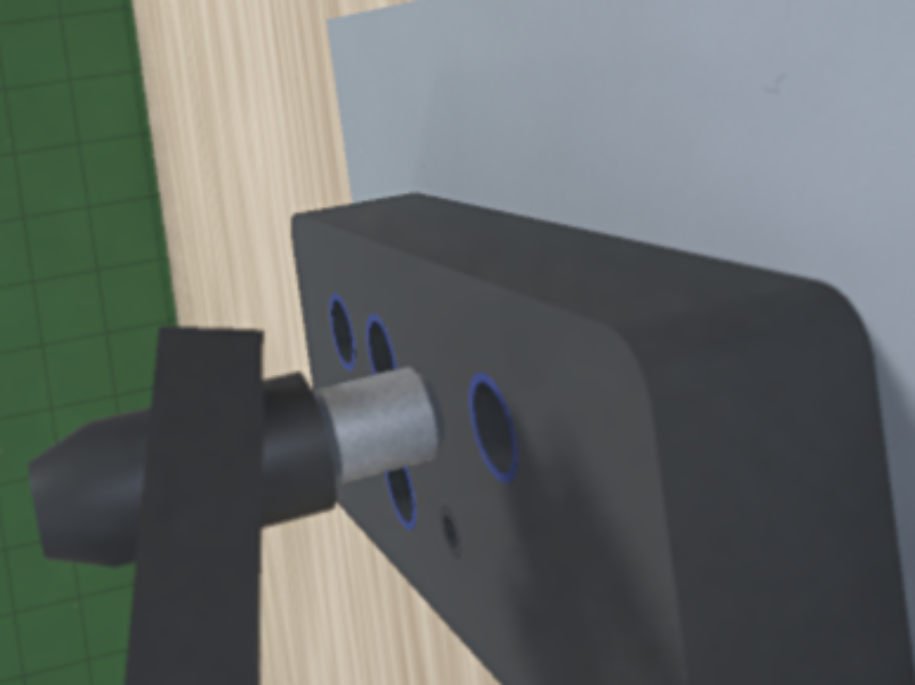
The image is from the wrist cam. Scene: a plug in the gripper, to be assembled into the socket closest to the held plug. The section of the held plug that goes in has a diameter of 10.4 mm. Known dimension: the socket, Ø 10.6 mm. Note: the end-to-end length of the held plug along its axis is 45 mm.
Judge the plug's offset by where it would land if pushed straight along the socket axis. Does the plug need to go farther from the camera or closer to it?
Farther from the camera, by 2.5 mm.

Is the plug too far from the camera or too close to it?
Too close to the camera, by 2.5 mm.

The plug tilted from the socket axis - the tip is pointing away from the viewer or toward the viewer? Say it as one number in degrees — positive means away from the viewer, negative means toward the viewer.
-3

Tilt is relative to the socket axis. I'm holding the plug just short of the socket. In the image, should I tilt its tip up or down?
Down

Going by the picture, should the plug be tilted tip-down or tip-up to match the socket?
tip-down

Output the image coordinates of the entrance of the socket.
[492, 427]

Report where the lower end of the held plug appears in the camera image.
[432, 409]

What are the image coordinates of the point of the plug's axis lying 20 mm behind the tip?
[262, 452]

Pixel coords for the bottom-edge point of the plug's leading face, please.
[441, 441]

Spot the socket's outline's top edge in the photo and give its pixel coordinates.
[480, 381]

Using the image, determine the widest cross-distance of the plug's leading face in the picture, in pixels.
66

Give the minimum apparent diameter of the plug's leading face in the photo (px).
18

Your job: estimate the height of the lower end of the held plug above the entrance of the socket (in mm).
7.5

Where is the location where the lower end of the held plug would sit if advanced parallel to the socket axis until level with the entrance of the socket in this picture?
[492, 396]

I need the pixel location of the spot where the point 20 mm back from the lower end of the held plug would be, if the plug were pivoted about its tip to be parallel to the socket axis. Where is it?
[262, 447]
